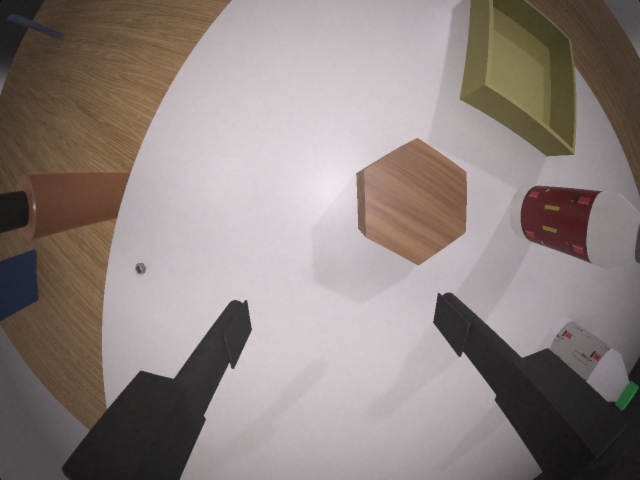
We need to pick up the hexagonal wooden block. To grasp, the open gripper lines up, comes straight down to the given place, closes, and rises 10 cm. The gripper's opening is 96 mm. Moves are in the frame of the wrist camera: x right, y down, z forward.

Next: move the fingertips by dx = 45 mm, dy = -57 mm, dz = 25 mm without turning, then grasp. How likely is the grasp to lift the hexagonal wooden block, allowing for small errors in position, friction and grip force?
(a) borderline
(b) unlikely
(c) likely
a

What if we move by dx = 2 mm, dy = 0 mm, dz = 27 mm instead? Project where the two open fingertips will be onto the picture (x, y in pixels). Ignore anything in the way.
[264, 302] and [418, 297]

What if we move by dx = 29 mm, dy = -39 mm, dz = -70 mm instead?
[285, 234] and [589, 229]
